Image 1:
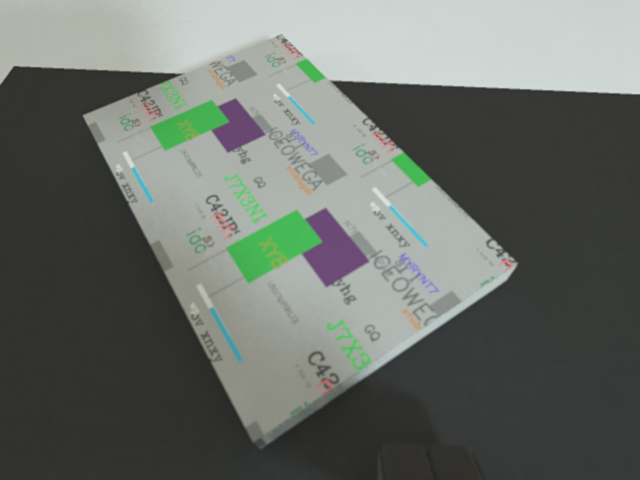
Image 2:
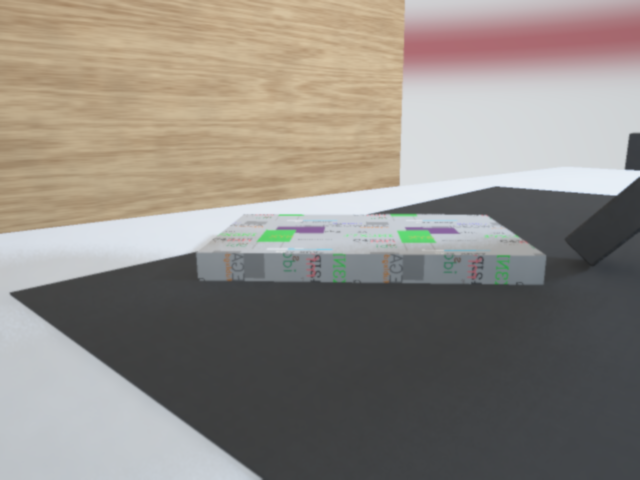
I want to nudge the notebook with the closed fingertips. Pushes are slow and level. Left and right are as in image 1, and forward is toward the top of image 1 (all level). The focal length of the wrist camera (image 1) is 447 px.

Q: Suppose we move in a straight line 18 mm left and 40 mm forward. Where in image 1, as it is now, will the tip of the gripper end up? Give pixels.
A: (343, 317)

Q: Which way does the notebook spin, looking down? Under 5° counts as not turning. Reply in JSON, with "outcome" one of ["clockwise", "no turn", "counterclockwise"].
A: {"outcome": "no turn"}
